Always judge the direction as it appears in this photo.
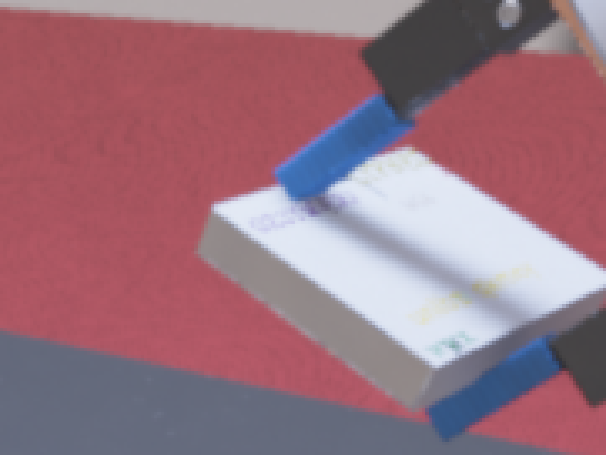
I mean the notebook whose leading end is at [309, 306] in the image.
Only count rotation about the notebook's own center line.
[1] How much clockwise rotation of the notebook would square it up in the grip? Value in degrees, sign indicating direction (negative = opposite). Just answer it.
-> 26
